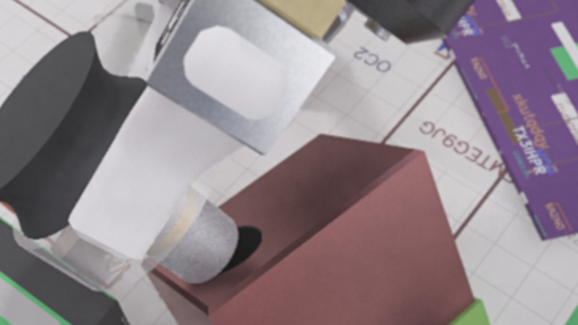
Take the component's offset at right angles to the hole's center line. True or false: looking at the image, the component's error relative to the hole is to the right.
False
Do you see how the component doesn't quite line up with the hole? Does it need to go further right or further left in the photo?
It needs to go further right.
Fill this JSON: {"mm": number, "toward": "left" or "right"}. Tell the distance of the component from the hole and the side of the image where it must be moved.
{"mm": 3.4, "toward": "right"}
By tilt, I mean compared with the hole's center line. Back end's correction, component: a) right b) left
a
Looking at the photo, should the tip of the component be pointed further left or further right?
It should be pointed further left.
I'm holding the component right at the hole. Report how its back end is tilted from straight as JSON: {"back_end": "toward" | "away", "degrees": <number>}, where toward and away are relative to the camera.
{"back_end": "toward", "degrees": 10}
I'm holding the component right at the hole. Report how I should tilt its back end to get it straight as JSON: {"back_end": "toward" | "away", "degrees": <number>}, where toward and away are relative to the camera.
{"back_end": "away", "degrees": 10}
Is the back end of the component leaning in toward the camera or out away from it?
toward
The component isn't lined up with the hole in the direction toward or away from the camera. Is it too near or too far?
Too near
